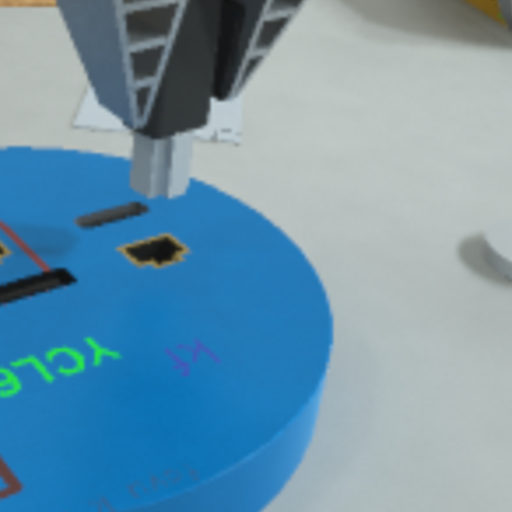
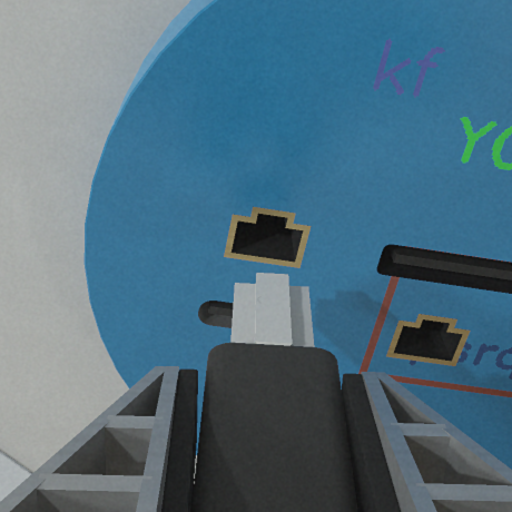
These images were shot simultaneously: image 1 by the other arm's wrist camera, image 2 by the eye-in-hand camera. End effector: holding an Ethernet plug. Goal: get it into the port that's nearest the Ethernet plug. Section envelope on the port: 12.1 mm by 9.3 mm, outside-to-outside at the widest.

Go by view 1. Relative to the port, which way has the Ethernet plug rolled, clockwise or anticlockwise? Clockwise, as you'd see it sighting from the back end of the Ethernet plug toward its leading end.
anticlockwise

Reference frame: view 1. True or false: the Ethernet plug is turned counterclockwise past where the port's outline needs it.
True

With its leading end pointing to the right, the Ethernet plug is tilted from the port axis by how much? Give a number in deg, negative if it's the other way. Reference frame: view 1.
-1

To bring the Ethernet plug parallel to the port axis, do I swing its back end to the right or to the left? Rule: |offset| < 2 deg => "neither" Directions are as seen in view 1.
neither

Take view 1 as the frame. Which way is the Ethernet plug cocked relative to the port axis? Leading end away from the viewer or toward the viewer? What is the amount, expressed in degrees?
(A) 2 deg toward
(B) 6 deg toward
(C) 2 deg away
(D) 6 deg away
A

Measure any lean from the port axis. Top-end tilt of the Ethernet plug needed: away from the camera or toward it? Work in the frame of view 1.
The top end needs tilting 2° toward the camera.

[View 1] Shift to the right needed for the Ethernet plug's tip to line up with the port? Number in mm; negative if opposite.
-0.2

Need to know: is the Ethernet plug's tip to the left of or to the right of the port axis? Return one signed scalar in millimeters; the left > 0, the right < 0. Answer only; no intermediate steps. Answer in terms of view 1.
-0.2

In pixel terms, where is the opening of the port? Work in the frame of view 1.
[153, 249]

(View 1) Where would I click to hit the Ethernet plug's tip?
[159, 187]

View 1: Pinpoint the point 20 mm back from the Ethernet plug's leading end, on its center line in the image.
[167, 102]

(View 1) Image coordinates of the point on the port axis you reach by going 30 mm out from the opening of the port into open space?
[162, 130]

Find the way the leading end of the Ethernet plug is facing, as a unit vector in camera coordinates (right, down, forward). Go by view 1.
[-0.07, 0.82, 0.56]

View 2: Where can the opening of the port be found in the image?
[266, 241]

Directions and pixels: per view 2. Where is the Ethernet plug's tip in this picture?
[270, 300]

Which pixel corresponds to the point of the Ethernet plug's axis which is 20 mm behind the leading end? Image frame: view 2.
[271, 404]

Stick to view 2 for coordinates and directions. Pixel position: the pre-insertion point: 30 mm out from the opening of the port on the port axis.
[276, 367]

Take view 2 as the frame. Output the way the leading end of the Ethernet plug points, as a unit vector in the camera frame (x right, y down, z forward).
[0.05, -0.41, 0.91]

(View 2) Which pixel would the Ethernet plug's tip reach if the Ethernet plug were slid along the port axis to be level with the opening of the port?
[266, 241]

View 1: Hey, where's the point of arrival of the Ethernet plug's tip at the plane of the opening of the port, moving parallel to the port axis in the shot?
[154, 249]
